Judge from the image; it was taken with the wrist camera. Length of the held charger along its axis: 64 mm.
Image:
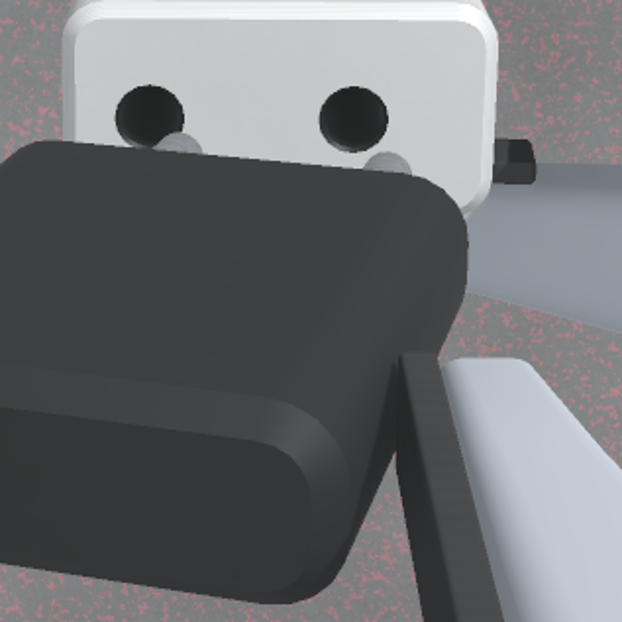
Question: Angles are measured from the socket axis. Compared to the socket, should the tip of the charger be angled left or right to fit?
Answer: Left.
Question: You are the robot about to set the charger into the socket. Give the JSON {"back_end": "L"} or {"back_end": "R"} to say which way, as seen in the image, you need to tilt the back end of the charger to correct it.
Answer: {"back_end": "R"}
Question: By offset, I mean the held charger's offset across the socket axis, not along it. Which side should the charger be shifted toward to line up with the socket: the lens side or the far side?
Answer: the lens side
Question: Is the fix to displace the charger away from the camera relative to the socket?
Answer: No
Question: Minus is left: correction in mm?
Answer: -2.7 mm
